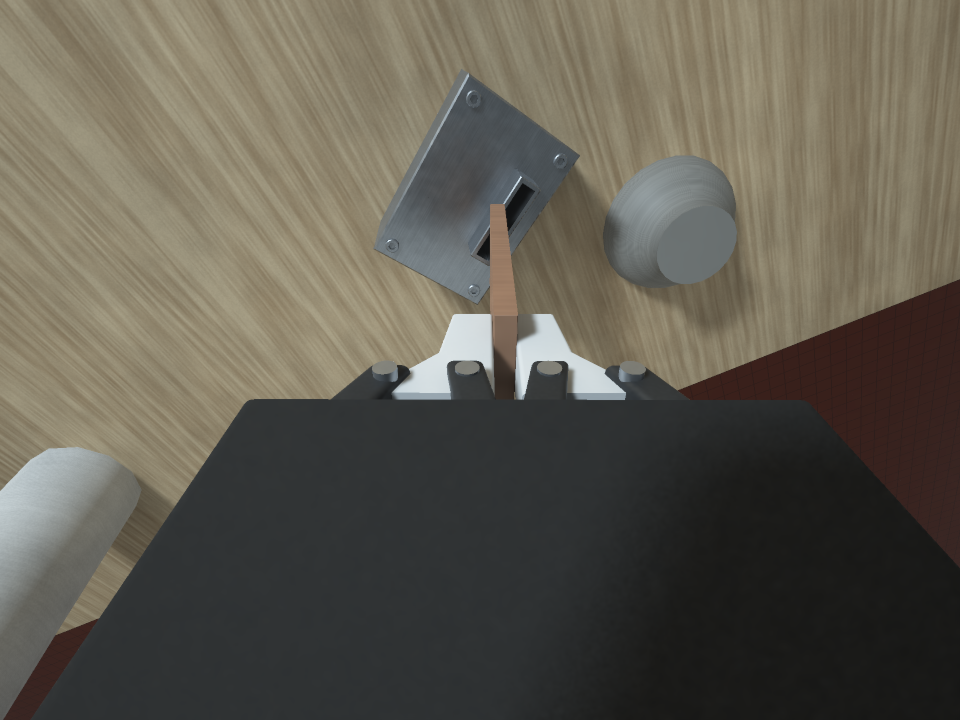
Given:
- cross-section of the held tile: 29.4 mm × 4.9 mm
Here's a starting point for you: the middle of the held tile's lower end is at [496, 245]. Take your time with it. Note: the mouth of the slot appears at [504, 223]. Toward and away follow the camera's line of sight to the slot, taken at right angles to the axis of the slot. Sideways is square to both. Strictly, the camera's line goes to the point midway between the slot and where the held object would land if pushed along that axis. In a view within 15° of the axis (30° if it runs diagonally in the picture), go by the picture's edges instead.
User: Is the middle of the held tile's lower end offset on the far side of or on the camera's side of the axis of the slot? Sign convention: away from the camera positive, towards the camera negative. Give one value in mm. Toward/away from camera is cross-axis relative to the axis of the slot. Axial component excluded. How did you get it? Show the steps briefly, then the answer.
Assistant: Tip at [496, 245], slot at [504, 223]
Gap along the axis ≈ 2.7 mm
Pushed straight in, it lands at [495, 242]
Its miss has a component of 13.5 px away from the camera
Scale that way ≈ 2.65 px/mm
Offset = 13.5 / 2.65 = 5.1 mm
Answer: 5.1
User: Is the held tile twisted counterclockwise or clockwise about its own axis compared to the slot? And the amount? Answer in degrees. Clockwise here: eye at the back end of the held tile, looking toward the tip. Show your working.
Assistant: Across its tip, its midline runs from [489, 245] to [503, 245]
Matched to the slot, that would run from [491, 241] to [502, 248]
So it's rolled about 33° counterclockwise
Answer: 33° counterclockwise
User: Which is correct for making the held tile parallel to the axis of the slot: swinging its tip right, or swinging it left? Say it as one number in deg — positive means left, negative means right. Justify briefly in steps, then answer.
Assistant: Tip at [496, 245]
50 mm back along its center line: [500, 307]
If it were straight, that would be at [519, 306]
The difference has a component of 17.8 px left
At about 3.63 px/mm, that's 17.8 / 3.63 = 4.9 mm
Its back end leans asin(4.9 / 50) = 6° that way, so its tip points right
Answer: 6
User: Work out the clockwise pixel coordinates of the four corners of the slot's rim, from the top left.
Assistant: [522, 182], [535, 191], [488, 261], [476, 254]
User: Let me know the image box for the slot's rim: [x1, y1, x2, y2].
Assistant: [476, 182, 535, 261]
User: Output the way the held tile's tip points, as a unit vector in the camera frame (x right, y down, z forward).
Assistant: [0.01, -0.54, 0.84]
